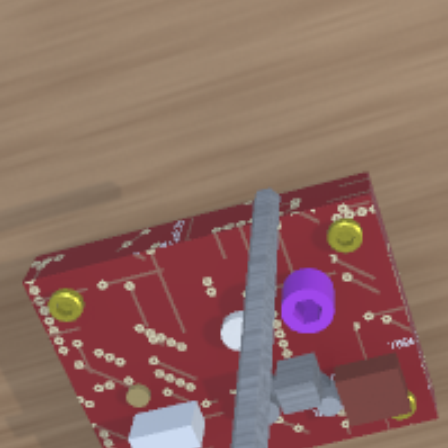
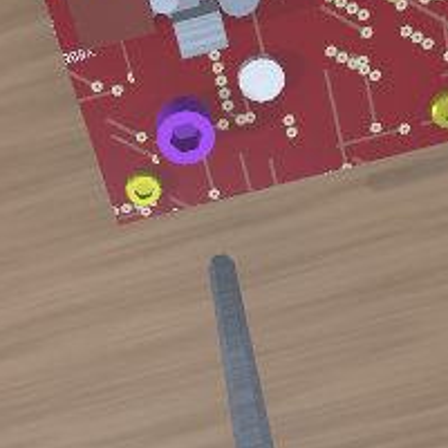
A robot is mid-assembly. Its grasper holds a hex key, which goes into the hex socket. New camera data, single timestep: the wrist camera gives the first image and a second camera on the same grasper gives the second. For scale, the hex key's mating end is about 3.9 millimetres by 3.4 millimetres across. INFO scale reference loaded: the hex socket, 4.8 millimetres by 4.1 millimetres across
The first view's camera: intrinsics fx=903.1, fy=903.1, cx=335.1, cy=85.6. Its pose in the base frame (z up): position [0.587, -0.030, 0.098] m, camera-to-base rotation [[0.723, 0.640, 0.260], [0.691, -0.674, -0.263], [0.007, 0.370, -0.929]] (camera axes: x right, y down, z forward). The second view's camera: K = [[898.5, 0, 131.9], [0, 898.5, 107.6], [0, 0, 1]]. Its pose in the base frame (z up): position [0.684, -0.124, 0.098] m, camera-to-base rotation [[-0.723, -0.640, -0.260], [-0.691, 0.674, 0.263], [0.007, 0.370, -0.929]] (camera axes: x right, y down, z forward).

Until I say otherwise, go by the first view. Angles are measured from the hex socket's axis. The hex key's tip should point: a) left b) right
b
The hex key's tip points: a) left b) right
a
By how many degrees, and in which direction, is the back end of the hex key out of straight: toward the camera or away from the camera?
5°, away from the camera
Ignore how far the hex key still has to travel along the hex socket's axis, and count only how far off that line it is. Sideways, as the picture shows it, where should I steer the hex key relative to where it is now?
Further right
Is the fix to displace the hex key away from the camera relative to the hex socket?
Yes
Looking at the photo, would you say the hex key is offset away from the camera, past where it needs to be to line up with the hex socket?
No
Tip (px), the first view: (266, 198)
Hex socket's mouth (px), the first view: (307, 311)
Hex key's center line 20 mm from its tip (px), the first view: (260, 288)
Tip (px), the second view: (221, 264)
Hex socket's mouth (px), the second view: (186, 138)
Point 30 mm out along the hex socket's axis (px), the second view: (203, 247)
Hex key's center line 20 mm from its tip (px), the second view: (234, 334)
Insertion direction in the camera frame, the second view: [-0.01, -0.37, 0.93]
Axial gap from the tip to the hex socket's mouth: 1 mm
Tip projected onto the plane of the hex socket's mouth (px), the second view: (220, 261)
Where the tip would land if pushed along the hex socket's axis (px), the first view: (267, 195)
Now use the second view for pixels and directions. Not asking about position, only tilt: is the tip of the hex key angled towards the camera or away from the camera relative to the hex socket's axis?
Away
